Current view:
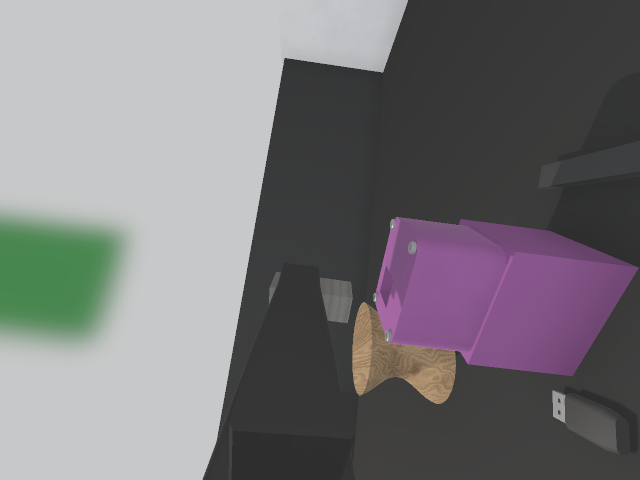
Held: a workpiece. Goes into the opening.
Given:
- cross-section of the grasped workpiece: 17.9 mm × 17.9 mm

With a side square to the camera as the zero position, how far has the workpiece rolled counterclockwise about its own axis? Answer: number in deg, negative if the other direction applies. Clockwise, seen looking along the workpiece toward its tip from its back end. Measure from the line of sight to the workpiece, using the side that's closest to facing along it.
-34

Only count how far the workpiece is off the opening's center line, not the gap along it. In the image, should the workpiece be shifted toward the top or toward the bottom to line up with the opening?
Toward the top

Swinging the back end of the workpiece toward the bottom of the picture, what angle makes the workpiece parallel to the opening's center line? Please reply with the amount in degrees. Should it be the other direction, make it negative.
1

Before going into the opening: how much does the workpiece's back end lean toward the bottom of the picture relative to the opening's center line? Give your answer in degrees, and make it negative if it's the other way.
-1

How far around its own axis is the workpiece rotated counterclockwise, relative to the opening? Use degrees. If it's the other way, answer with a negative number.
-2
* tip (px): (349, 301)
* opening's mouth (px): (386, 286)
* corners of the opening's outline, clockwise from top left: (386, 265), (393, 280), (386, 308), (379, 291)
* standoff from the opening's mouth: 23.0 mm
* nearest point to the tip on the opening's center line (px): (350, 281)
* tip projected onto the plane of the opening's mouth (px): (386, 306)
